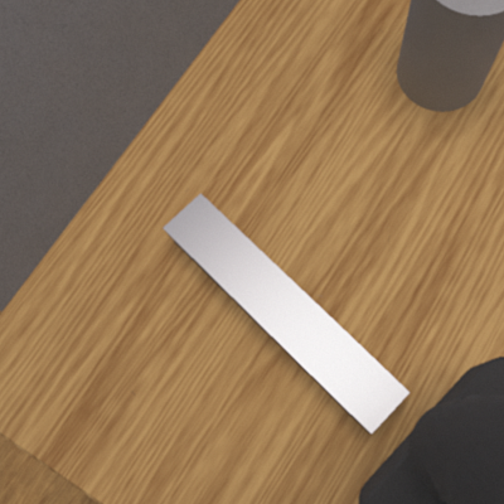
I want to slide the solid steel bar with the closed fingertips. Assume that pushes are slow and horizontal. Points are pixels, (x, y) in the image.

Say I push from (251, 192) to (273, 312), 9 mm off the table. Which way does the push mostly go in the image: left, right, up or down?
down

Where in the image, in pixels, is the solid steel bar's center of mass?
(283, 311)

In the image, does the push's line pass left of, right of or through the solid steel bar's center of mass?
Left of it

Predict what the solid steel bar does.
It slides, and turns counterclockwise by about 15° (seen from above).
